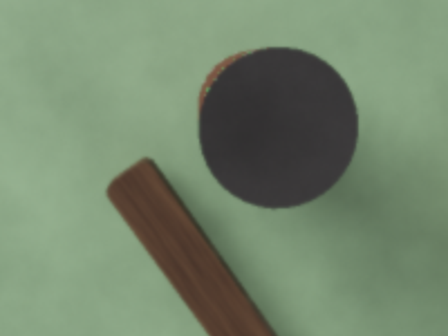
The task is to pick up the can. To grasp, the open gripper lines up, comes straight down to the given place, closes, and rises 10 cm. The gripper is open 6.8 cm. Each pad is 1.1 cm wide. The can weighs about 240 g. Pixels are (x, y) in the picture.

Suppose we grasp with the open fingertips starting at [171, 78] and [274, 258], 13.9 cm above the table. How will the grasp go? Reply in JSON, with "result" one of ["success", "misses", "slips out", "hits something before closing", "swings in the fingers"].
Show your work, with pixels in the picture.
Way in: clear.
Between the pads: nothing. They close 0.5 cm short of it.
Answer: {"result": "misses"}
